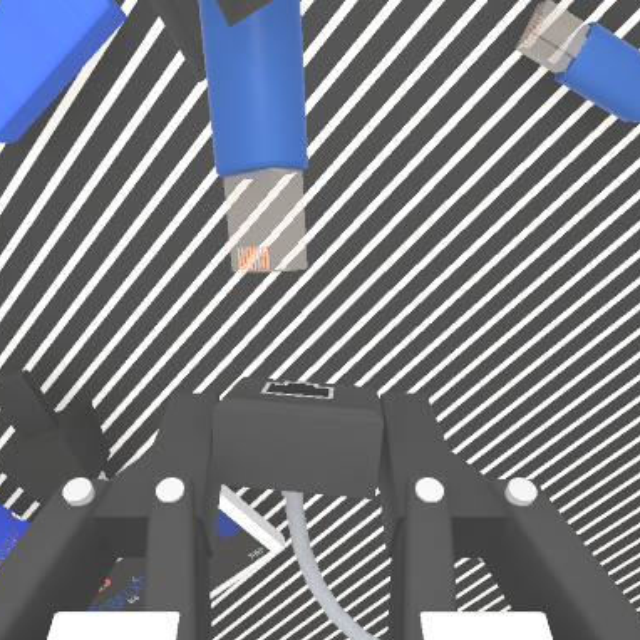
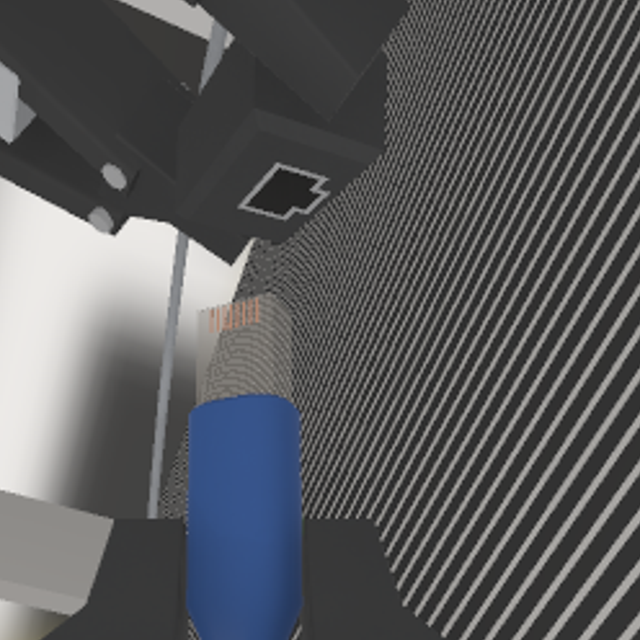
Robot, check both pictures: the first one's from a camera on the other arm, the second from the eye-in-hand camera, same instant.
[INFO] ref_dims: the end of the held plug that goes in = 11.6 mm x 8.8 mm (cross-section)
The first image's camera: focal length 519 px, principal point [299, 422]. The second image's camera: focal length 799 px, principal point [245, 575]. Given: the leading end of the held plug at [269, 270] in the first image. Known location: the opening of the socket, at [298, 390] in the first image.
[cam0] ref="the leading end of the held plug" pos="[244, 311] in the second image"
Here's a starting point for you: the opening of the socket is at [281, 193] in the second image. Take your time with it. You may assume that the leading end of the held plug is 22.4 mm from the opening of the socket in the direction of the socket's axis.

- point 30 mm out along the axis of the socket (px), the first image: [308, 227]
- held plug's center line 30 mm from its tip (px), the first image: [253, 63]
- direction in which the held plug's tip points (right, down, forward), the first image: [0.06, 0.94, 0.32]
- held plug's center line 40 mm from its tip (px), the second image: [244, 590]
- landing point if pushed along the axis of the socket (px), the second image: [248, 160]
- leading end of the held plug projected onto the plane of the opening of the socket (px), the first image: [263, 398]
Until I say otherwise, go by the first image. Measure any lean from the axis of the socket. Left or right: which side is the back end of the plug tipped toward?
Left
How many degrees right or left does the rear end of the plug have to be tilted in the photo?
7° right.
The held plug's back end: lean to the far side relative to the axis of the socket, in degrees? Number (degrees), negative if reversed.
-1
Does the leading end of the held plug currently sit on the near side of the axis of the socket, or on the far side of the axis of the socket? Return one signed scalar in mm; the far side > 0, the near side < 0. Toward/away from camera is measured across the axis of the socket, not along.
-8
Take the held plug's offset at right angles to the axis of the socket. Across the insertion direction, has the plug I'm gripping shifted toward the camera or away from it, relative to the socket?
It has shifted toward the camera.
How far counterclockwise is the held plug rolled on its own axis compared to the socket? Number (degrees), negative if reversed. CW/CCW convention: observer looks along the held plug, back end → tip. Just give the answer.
-39
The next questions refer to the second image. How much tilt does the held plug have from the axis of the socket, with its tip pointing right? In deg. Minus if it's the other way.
-1
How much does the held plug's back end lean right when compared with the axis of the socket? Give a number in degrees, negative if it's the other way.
+1
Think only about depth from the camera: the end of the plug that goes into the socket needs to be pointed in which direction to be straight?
Toward the camera
